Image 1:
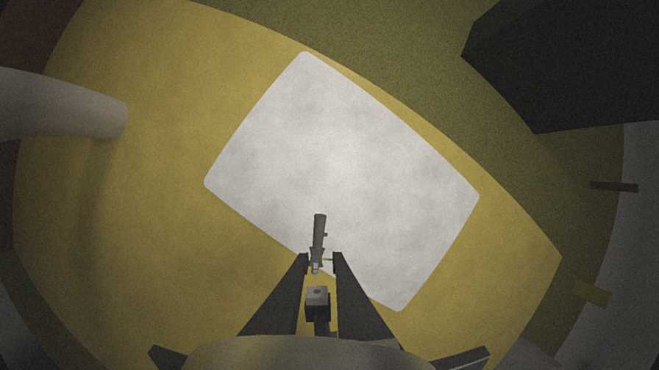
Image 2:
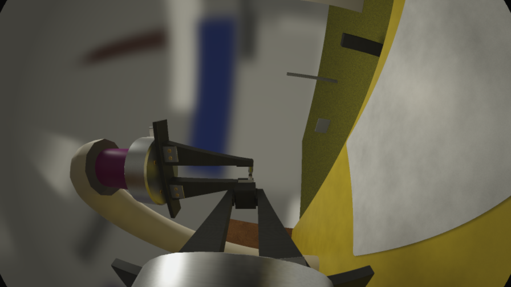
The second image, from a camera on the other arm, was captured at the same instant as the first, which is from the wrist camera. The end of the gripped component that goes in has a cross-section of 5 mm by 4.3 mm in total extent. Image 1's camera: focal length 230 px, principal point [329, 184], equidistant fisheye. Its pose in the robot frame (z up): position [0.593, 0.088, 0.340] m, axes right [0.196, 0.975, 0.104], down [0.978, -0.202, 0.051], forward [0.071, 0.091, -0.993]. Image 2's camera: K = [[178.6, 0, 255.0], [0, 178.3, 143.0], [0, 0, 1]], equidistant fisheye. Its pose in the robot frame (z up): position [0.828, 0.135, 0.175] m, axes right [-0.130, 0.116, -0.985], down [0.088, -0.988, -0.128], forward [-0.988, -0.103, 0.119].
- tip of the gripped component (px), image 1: [314, 273]
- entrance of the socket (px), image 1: [316, 291]
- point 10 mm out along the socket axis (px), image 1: [315, 279]
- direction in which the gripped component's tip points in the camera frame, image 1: [-0.11, 0.97, 0.20]
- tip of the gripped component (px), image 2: [250, 181]
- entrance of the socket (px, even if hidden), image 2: [246, 186]
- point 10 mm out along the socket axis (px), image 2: [246, 182]
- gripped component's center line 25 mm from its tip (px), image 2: [250, 168]
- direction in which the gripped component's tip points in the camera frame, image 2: [0.00, 0.38, -0.92]
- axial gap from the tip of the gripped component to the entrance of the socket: 13 mm
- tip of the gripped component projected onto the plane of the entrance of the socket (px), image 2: [249, 187]
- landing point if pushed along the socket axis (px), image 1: [316, 288]
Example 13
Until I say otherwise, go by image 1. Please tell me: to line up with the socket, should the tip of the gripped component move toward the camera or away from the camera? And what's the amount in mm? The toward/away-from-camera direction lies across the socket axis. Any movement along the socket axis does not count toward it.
toward, 3 mm
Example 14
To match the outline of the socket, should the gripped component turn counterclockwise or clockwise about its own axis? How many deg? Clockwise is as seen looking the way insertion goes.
Unclear from this view: somewhere between 36° clockwise and 7° counterclockwise. I'd look again from closer, or from another side.
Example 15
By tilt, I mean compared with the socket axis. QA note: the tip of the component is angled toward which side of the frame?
Left
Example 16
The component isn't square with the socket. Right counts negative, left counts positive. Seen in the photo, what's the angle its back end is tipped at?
-9°
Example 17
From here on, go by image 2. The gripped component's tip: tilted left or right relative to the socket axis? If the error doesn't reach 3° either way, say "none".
none
